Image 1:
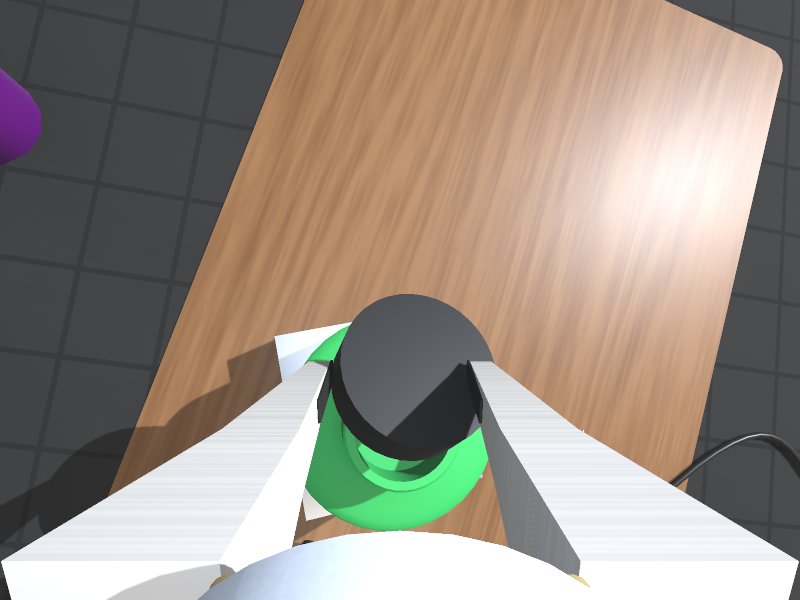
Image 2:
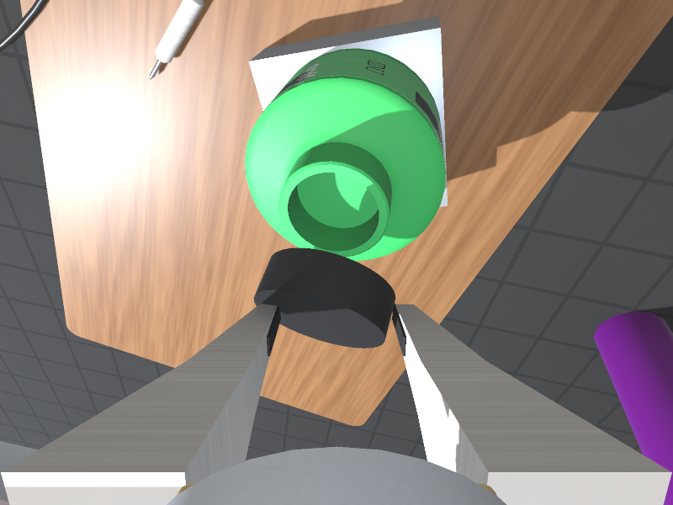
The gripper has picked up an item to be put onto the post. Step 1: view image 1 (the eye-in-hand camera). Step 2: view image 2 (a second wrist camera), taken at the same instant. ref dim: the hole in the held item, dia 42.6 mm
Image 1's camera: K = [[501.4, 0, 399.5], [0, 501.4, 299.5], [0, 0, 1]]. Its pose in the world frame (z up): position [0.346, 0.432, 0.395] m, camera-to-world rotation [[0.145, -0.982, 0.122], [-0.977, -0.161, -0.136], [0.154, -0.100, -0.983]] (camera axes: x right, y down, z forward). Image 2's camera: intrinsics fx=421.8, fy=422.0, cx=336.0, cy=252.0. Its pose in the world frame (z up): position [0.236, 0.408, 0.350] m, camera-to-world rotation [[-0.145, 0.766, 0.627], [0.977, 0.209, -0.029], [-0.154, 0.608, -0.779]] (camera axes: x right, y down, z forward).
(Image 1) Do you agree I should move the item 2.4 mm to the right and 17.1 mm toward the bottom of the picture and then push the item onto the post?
No. Swing the item's rear end 9° to the left and 23° toward the bottom of the picture, pivoting on its leading end. Then make that move, and slide it straight on.

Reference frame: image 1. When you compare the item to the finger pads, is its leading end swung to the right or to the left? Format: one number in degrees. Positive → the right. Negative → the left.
-17
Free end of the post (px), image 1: (403, 430)
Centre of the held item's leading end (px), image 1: (405, 383)
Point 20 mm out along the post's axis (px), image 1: (414, 441)
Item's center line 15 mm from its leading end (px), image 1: (421, 365)
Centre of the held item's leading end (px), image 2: (331, 282)
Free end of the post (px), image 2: (332, 214)
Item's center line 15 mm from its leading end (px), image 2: (318, 320)
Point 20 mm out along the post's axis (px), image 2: (323, 246)
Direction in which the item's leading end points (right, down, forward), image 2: [0.29, -0.85, 0.44]
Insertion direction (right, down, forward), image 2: [0.15, -0.61, 0.78]
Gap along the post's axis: 18.1 mm
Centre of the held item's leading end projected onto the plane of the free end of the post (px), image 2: (339, 251)
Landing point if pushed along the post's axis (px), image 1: (396, 380)
